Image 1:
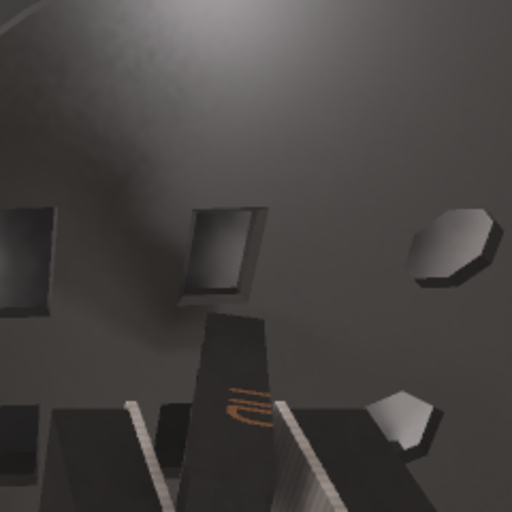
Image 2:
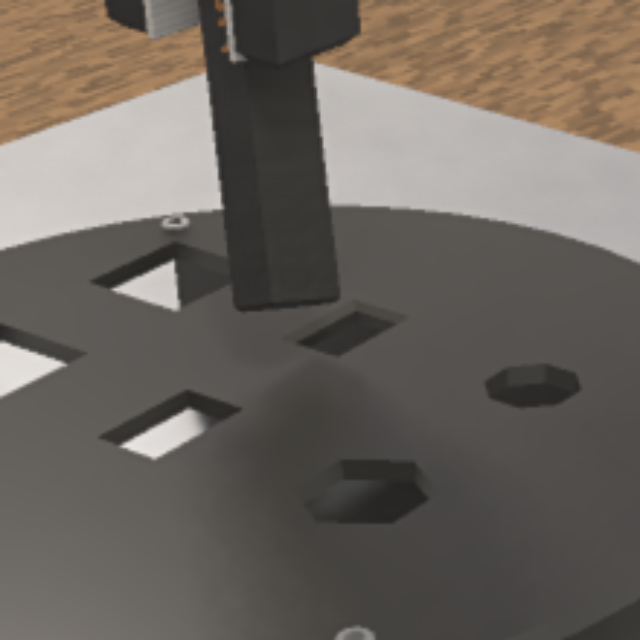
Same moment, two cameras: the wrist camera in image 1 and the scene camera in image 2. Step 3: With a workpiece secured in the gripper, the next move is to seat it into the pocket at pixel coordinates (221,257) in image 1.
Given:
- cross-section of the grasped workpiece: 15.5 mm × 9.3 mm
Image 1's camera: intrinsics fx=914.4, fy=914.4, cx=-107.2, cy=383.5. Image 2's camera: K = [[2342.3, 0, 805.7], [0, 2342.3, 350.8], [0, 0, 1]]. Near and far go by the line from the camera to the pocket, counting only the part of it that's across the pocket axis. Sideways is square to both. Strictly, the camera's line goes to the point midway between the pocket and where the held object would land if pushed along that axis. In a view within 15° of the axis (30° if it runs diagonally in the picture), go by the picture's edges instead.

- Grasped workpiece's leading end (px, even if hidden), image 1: (227, 356)
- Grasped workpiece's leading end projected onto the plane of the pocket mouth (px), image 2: (293, 359)
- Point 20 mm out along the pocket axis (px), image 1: (257, 317)
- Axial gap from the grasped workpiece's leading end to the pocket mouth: 10 mm
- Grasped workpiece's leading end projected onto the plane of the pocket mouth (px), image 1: (212, 326)
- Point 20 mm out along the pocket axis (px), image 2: (338, 222)

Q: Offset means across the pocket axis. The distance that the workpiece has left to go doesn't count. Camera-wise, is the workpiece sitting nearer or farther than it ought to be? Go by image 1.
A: farther

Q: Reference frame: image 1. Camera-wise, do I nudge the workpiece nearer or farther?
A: nearer

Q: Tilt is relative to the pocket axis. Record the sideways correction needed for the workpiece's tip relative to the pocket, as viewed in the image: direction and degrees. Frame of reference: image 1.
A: Left, 7°

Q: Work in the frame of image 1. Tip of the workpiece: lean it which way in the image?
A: Left

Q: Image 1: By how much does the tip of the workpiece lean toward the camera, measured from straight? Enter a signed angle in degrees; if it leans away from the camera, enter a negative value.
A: -26°
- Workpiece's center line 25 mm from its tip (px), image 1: (225, 400)
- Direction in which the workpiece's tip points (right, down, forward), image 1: [0.34, -0.30, 0.89]
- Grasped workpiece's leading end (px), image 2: (288, 307)
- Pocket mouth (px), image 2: (346, 327)

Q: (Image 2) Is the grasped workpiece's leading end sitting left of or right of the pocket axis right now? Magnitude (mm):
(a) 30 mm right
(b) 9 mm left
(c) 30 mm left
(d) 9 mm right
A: b

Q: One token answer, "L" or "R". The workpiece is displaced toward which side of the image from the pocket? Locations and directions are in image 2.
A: L
